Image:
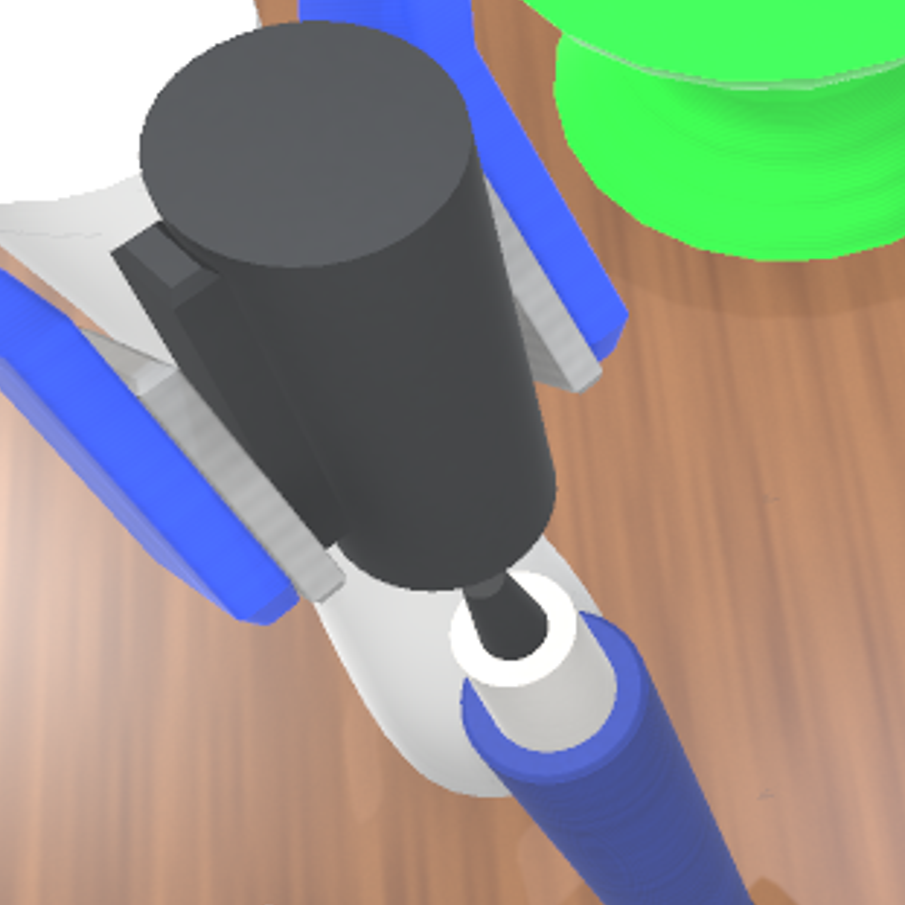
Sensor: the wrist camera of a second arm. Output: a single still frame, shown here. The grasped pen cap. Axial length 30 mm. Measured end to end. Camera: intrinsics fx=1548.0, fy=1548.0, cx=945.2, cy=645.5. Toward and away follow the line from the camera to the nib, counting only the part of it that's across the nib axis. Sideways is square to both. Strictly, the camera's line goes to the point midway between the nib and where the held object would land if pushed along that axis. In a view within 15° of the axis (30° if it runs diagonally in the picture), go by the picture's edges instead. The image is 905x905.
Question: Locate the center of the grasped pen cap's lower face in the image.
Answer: (442, 493)
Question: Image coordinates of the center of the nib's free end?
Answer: (481, 578)
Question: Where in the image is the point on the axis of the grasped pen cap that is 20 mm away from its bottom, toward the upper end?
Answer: (363, 286)
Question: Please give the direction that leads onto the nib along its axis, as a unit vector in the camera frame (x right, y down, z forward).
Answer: [-0.01, 0.38, 0.92]
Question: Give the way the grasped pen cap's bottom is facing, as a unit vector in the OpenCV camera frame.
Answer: [-0.10, 0.41, 0.90]
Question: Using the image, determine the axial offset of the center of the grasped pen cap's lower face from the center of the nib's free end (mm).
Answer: 18.5
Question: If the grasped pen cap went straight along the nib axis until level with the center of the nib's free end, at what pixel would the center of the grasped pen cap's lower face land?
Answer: (517, 616)
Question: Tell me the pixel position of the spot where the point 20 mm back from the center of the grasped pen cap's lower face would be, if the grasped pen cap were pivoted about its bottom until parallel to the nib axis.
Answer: (322, 296)
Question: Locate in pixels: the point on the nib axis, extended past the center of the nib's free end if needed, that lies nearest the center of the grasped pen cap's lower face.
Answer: (401, 449)
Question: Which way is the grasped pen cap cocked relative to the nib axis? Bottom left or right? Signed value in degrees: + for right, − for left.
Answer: -6
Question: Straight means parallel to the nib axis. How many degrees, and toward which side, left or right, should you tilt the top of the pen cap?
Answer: 6 degrees, left
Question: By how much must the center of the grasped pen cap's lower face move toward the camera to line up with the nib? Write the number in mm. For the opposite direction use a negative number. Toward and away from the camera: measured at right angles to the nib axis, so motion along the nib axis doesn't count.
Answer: -4.1
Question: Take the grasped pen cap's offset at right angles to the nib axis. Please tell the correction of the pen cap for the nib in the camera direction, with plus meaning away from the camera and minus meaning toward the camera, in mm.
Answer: +4.1 mm
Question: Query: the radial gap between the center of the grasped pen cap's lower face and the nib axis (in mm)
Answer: 4.1
